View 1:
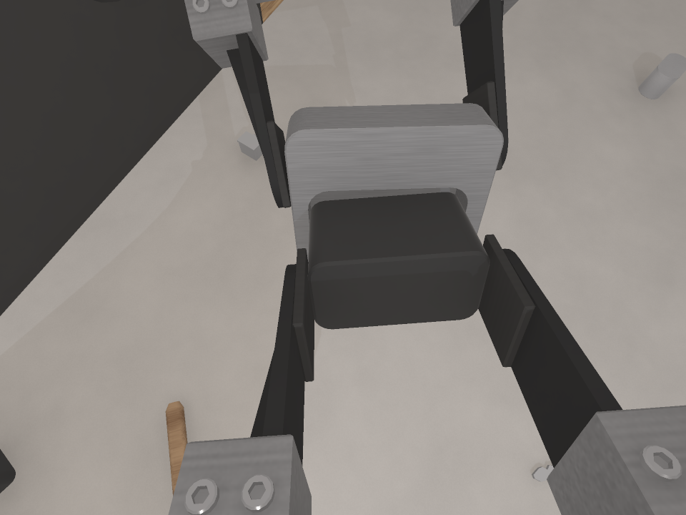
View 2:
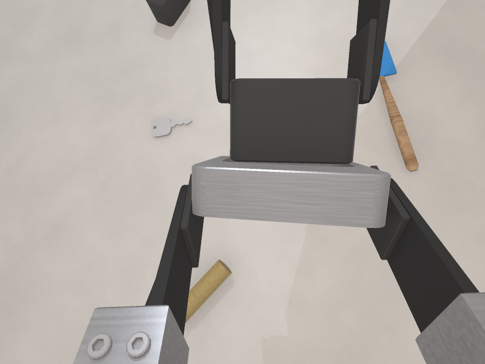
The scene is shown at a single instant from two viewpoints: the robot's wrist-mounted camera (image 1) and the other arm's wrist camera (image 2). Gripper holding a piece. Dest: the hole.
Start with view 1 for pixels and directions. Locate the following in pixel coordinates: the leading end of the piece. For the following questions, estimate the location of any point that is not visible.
(383, 229)
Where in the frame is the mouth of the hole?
(386, 227)
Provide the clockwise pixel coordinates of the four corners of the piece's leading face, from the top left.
(310, 202), (457, 191), (448, 252), (318, 262)
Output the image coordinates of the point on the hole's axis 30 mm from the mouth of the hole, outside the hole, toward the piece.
(399, 295)
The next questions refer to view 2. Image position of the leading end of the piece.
(288, 159)
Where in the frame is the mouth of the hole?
(285, 161)
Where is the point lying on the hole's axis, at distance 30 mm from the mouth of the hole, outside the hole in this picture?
(290, 87)
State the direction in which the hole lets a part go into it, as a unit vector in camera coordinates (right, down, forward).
[-0.03, 0.99, 0.16]
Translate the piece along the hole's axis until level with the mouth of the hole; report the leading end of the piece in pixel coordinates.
(288, 161)
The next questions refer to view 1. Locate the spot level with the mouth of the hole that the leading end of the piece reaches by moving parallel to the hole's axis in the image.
(383, 227)
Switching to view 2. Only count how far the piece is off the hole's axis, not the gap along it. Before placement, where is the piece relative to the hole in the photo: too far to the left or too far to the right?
It's too far to the right.
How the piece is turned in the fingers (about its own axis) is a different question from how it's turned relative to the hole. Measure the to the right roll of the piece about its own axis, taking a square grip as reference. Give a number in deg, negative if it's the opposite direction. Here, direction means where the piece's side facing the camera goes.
0
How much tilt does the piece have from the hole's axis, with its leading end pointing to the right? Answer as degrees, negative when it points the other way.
+1
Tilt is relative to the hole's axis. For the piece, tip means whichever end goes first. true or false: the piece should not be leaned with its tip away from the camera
true
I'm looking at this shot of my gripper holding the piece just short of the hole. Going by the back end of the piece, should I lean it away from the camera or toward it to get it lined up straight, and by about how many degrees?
Away from the camera, 2°
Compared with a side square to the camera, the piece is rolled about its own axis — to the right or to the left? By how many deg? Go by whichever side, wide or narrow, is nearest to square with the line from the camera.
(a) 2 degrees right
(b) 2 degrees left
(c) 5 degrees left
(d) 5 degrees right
d
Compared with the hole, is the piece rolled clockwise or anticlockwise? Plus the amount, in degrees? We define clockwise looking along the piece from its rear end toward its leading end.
2 degrees anticlockwise
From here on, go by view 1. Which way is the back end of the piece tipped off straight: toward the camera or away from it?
The back end is tipped toward the camera.
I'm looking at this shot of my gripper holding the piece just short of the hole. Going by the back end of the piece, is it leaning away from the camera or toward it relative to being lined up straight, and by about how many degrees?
Toward the camera, 2°
